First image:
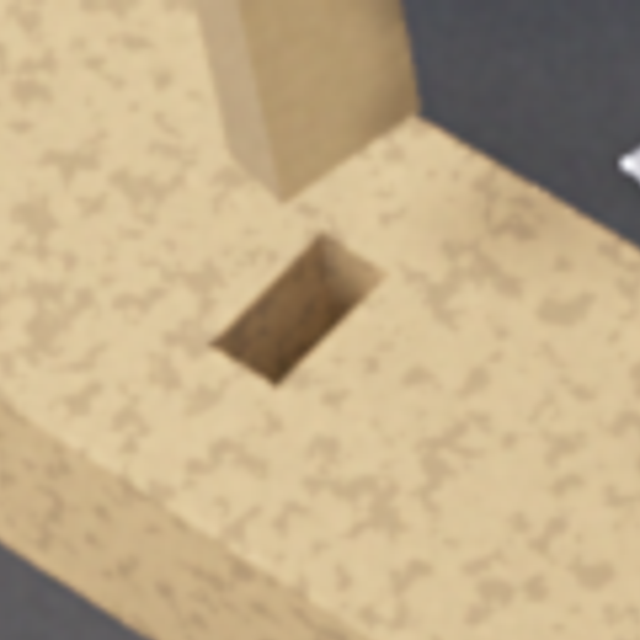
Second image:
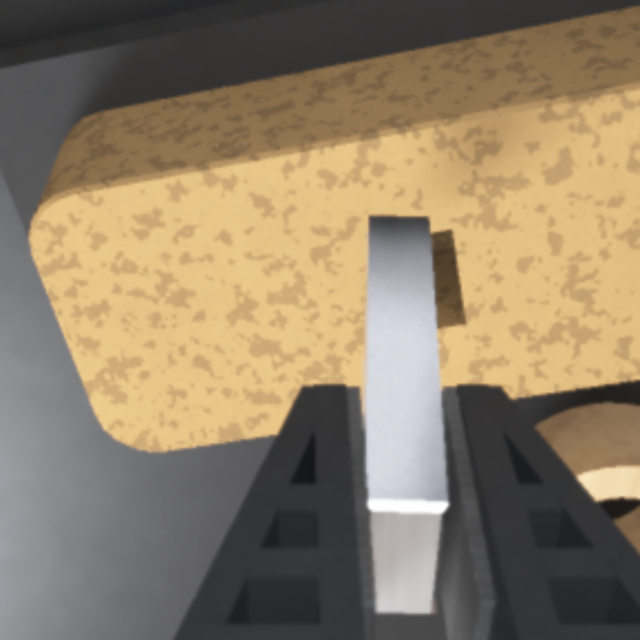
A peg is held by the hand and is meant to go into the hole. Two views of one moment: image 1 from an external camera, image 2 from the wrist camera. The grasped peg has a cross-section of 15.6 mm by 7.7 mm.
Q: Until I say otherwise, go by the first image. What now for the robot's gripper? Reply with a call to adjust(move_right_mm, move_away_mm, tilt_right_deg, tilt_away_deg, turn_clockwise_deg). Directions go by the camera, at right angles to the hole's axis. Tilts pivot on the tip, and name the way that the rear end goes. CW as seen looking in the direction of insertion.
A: adjust(-4.5, -9.9, 3, 0, -12)

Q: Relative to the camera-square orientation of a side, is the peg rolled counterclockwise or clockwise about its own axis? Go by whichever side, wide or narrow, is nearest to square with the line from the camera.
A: Counterclockwise
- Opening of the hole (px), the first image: (299, 309)
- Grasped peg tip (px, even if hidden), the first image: (325, 137)
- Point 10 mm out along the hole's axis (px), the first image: (288, 237)
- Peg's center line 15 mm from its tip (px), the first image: (301, 21)
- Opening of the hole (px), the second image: (431, 282)
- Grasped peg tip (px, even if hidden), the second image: (395, 265)
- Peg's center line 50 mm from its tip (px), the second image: (401, 539)
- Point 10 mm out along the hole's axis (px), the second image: (436, 321)
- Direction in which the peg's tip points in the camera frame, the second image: [0.05, -0.66, 0.75]
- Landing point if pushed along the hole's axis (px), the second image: (392, 225)
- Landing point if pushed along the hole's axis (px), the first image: (336, 216)

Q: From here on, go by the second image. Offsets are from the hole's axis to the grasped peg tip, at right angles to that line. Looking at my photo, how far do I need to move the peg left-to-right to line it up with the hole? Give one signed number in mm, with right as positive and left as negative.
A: +4.6 mm

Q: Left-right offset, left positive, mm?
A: 4.6 mm
